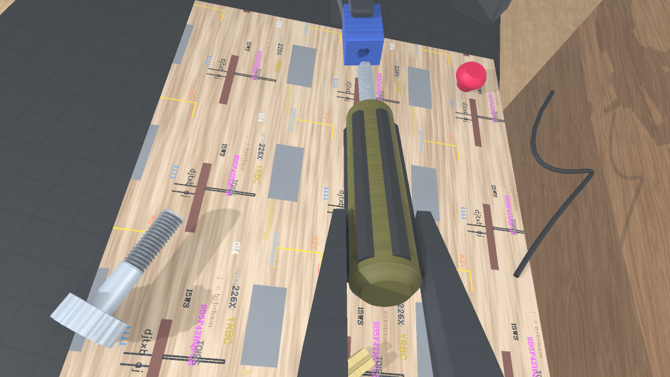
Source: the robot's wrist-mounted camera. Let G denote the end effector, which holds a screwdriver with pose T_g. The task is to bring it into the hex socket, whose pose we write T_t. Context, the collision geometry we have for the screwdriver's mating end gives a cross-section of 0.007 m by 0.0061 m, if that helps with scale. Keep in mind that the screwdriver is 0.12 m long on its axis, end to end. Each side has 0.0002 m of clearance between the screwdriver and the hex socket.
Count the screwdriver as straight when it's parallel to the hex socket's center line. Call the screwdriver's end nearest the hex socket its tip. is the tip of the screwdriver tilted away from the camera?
yes
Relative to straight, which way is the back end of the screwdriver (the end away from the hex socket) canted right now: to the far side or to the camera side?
Camera side
